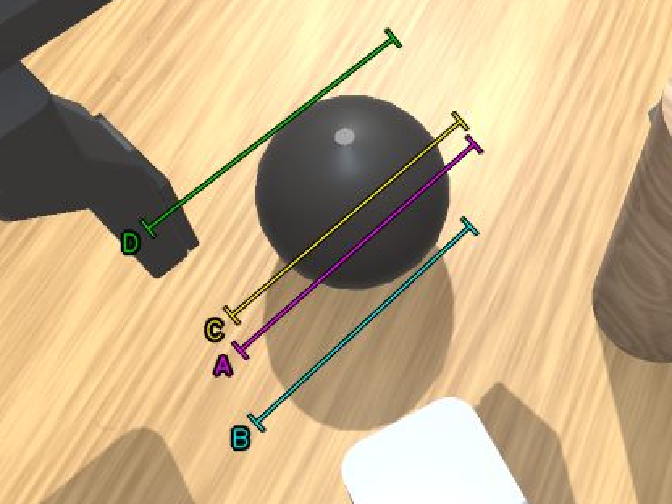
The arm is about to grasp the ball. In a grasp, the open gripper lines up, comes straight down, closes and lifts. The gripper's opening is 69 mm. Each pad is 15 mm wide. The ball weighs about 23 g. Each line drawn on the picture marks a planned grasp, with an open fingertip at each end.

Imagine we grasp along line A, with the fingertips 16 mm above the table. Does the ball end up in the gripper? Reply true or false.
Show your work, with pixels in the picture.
Open fingertips: (240, 350) and (474, 144)
Way in: clear.
The fingers overlap it by 25 mm from their tips.
Width at the pads: 41 mm
Once gripped, the pads press on it about 10° from head-on.
Weight: about 23 g
Center of mass: (353, 192), 9 mm horizontally from the middle of where it's gripped
The pads can hold that.
Answer: true
